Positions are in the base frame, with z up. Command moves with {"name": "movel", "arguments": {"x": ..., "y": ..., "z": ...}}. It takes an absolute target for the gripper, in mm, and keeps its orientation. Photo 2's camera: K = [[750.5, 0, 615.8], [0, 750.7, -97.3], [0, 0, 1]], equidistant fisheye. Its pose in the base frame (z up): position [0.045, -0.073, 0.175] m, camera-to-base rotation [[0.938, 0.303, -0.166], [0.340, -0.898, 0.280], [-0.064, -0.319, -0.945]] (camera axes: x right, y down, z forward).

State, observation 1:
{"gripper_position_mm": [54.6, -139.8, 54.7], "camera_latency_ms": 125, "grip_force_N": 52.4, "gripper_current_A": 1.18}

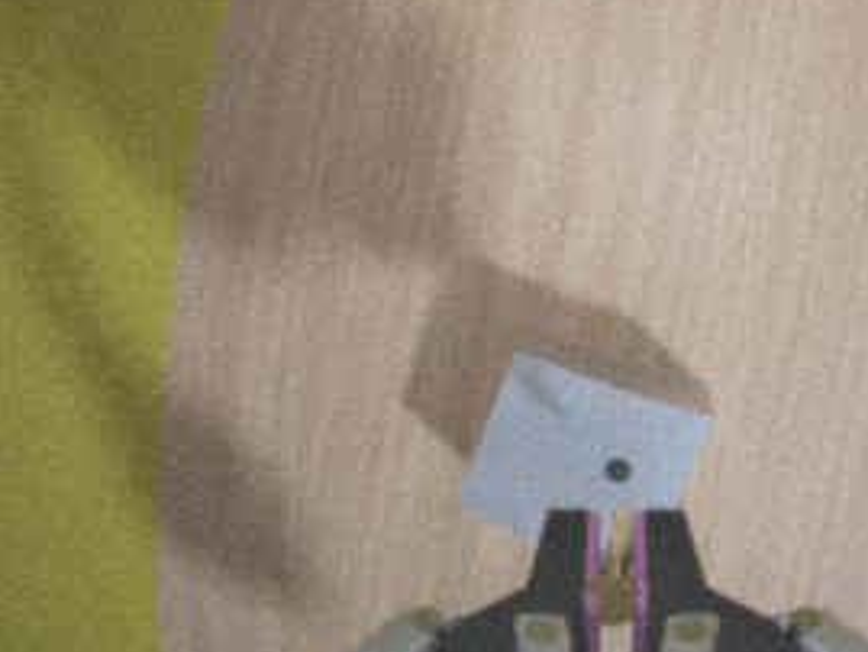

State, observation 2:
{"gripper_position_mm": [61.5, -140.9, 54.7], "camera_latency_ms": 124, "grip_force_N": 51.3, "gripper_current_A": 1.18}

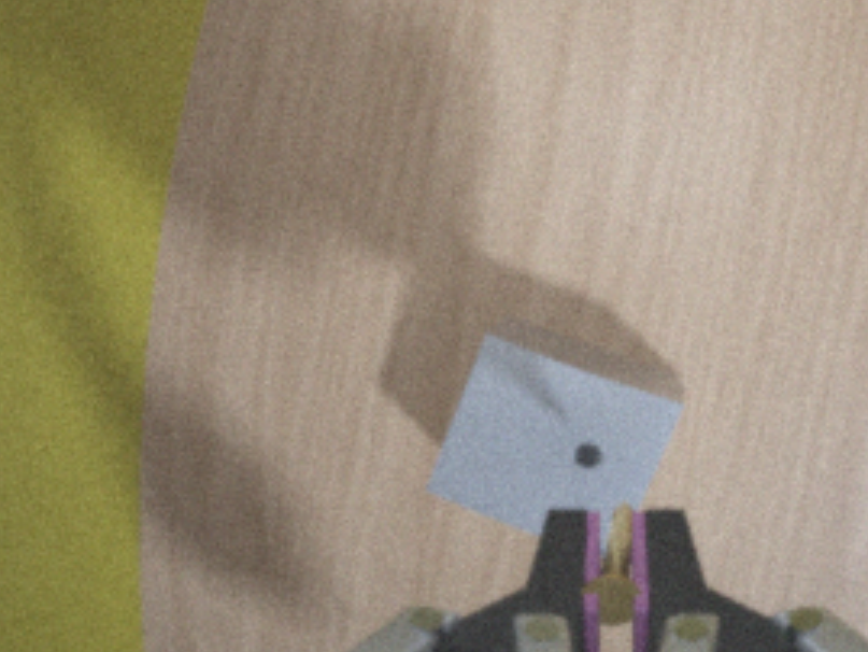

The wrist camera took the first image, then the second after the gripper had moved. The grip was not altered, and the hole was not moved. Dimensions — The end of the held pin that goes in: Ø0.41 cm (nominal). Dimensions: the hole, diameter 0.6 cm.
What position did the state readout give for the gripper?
[61.5, -140.9, 54.7]
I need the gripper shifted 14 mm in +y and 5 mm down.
{"name": "movel", "arguments": {"x": 61.5, "y": -126.9, "z": 49.7}}
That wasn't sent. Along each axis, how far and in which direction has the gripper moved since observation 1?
[6.9, -1.1, 0.0]
